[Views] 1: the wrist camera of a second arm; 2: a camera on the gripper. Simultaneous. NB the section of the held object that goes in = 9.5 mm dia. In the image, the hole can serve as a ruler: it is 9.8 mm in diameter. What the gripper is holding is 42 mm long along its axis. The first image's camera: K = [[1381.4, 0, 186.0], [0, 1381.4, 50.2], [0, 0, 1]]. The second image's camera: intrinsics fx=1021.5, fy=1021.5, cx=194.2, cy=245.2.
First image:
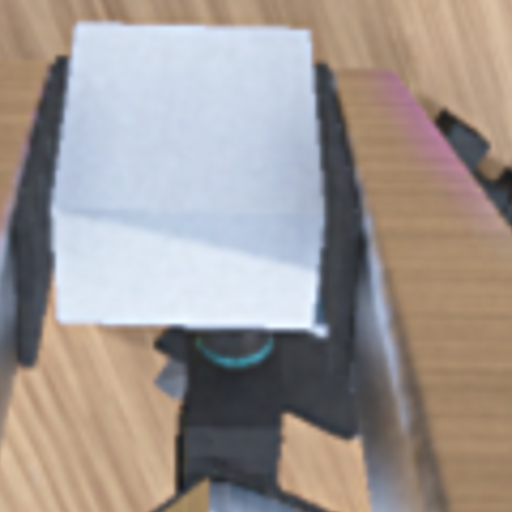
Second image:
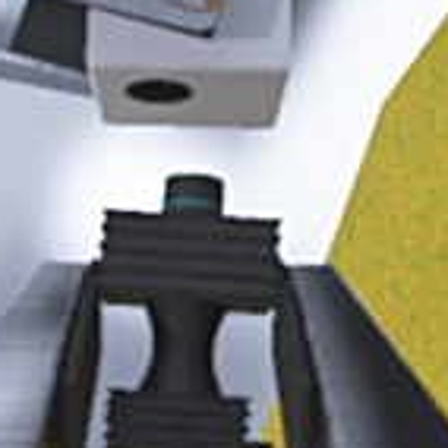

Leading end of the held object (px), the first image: (235, 306)
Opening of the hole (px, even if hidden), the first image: (217, 257)
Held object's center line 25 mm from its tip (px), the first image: (228, 437)
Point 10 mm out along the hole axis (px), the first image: (214, 316)
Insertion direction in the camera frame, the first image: [0.02, -0.78, -0.62]
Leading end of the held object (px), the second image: (194, 180)
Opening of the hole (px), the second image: (159, 92)
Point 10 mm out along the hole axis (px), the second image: (157, 153)
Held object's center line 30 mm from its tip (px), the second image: (180, 380)
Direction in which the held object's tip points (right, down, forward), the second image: [0.07, -0.97, 0.21]
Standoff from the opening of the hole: 14.9 mm
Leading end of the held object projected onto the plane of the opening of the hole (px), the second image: (196, 86)
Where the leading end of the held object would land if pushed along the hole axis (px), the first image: (240, 220)
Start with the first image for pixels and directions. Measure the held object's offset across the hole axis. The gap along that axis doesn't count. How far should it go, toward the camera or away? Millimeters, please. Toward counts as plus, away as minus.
+5.9 mm
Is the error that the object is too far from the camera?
Yes
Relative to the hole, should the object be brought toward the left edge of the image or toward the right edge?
It should be brought toward the left edge.
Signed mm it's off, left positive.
-2.4 mm
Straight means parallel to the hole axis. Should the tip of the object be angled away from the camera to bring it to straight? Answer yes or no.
no
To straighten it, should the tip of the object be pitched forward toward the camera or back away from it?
The tip should be pitched forward toward the camera.
